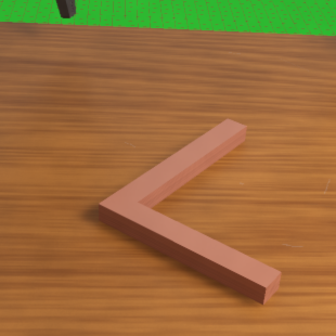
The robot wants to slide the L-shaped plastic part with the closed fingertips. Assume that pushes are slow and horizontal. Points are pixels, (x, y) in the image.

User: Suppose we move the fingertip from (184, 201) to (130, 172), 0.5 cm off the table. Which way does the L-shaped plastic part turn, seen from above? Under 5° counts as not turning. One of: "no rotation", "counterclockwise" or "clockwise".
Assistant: no rotation
